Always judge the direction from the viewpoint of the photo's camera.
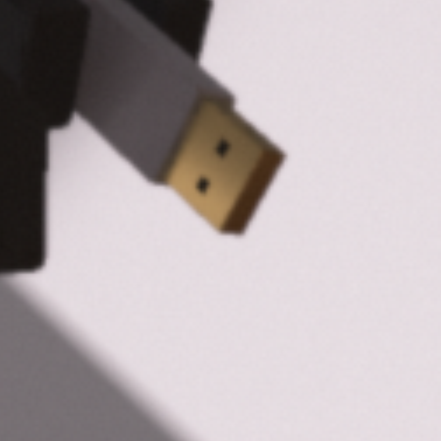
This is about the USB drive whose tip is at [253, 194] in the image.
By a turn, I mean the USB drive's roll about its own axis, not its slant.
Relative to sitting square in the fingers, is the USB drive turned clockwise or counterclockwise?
clockwise
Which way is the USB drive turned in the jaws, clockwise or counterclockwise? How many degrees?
19° clockwise
